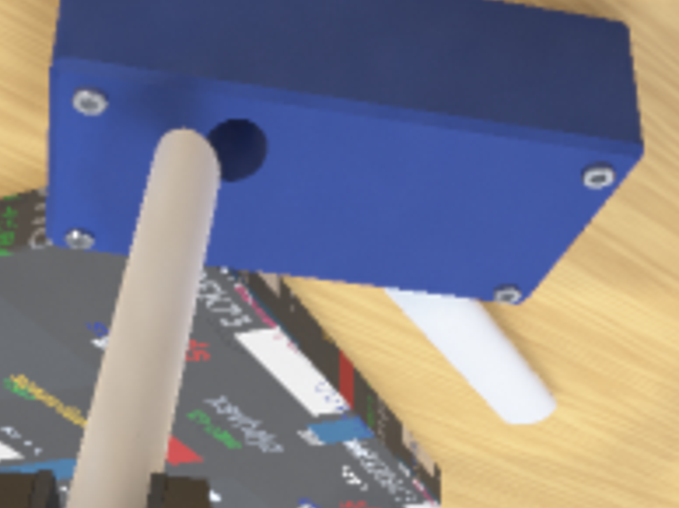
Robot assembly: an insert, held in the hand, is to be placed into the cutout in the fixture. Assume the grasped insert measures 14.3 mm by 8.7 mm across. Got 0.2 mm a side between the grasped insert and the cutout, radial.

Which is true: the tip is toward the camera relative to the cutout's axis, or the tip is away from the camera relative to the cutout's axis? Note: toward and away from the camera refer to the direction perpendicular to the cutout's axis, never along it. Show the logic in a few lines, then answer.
Tip at (187, 167), cutout at (234, 151)
Gap along the axis ≈ 7.5 mm
Pushed straight in, it lands at (191, 121)
Its miss has a component of 25.8 px toward the camera
Scale that way ≈ 4.49 px/mm
Offset = 25.8 / 4.49 = 5.7 mm
So: toward

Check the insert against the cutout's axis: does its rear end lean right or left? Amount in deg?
left, 5°

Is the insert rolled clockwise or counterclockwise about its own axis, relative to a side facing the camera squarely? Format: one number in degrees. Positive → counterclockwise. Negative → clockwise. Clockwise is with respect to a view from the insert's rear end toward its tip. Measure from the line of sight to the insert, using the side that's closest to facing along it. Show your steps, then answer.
Across its tip, its midline runs from (161, 165) to (213, 169)
Square to the camera, that would run from (161, 161) to (213, 173)
So it's rolled about 12° counterclockwise
So: 12

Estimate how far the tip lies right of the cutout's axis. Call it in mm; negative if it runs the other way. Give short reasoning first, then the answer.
Tip at (187, 167), cutout at (234, 151)
Gap along the axis ≈ 7.5 mm
Pushed straight in, it lands at (191, 121)
Its miss has a component of 44.9 px left
Scale that way ≈ 7.29 px/mm
Offset = 44.9 / 7.29 = 6.2 mm
So: -6.2

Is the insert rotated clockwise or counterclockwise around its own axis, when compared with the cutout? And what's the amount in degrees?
counterclockwise, 11°

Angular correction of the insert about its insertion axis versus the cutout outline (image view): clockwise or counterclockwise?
clockwise

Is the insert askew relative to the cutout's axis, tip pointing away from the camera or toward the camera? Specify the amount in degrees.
away, 13°

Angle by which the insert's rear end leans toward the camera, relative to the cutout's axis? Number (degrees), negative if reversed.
13
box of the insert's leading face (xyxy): [161, 130, 214, 203]
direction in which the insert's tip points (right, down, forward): [0.11, -0.78, 0.62]
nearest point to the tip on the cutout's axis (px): (231, 196)
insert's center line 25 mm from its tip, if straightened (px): (174, 335)
